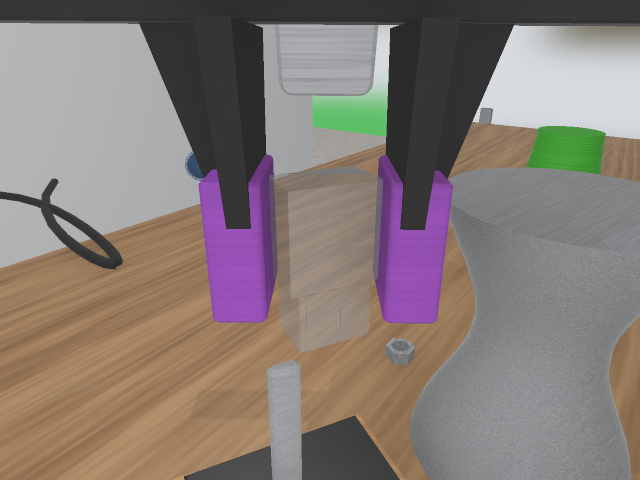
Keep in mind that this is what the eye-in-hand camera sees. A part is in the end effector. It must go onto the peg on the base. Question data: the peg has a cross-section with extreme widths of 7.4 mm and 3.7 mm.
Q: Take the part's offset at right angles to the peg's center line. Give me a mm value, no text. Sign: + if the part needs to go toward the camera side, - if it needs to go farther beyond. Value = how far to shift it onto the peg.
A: 5.8
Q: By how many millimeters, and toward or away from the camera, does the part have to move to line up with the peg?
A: 5.8 mm toward the camera.
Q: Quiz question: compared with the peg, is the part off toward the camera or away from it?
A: Away from it
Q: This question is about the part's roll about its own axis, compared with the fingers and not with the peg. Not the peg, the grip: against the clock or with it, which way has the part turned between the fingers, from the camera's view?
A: against
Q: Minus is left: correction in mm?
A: -8.8 mm
